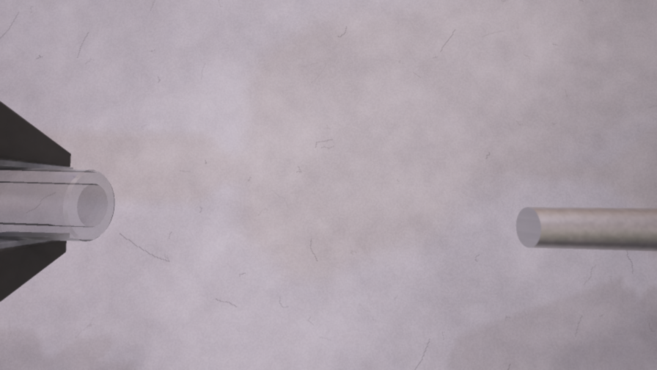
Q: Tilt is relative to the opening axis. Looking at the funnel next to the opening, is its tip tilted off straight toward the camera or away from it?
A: Its tip is tilted off toward the camera.
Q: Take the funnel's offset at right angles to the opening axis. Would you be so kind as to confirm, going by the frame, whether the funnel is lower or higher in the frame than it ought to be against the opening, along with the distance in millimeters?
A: Lower, 1.3 mm
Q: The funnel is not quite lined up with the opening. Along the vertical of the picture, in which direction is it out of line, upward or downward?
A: Downward
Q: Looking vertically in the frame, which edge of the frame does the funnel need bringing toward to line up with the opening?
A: The top edge
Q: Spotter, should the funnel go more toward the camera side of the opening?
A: No
